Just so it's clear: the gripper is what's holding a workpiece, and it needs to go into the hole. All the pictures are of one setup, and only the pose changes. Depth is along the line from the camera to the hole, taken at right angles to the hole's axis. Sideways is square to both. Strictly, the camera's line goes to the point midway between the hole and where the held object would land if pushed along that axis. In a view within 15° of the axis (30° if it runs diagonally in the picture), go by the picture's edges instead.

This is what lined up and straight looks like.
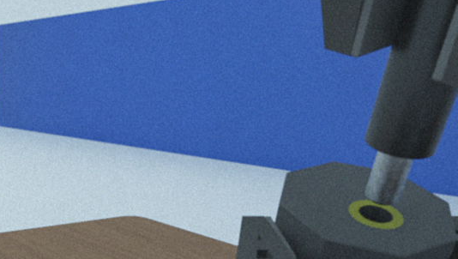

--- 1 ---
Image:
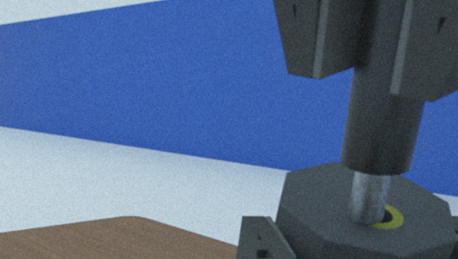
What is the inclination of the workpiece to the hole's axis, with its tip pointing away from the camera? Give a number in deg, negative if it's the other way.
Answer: -3

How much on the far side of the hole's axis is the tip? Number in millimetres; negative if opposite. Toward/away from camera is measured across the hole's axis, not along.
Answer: -4
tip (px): (364, 220)
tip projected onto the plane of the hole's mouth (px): (363, 221)

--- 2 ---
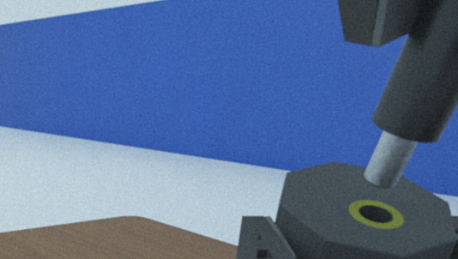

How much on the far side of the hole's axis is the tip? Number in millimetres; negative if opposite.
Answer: 2
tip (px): (378, 182)
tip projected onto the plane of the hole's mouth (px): (370, 207)

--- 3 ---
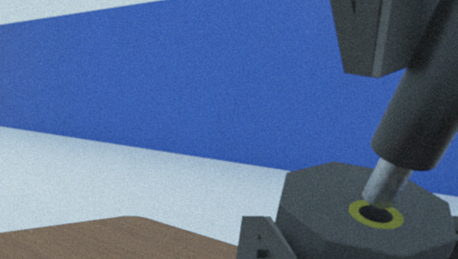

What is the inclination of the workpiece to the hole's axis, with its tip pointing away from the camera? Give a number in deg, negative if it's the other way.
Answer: 4

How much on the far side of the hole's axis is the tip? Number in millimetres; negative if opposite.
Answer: 1
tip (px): (376, 201)
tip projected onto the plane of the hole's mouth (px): (373, 210)

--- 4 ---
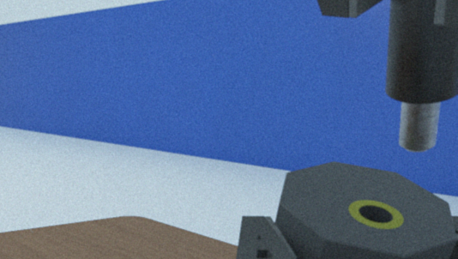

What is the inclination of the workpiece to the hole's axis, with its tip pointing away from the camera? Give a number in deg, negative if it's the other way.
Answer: 9

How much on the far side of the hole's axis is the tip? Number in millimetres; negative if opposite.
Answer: 6
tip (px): (416, 146)
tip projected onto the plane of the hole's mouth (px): (396, 202)

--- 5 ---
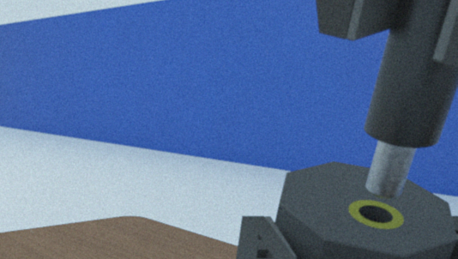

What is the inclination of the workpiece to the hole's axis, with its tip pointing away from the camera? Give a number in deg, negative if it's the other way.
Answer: 0

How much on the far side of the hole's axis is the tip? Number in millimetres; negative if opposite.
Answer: -4
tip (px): (382, 192)
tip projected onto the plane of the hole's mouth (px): (371, 224)

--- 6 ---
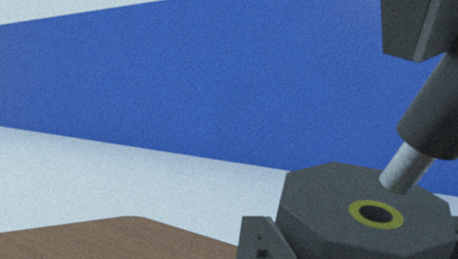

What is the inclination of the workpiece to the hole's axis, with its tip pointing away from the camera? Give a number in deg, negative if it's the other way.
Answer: 5

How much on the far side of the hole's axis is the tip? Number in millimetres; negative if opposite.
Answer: 3
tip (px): (392, 187)
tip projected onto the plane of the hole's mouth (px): (385, 208)

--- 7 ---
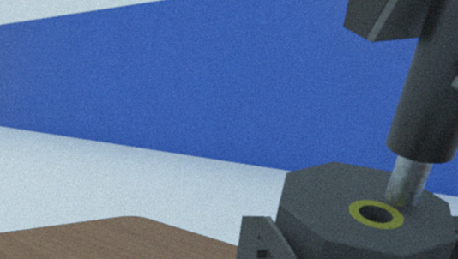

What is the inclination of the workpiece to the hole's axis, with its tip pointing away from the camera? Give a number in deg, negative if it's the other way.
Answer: 0

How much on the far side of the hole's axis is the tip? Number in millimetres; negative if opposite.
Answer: 5
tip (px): (399, 202)
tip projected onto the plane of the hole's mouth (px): (398, 205)
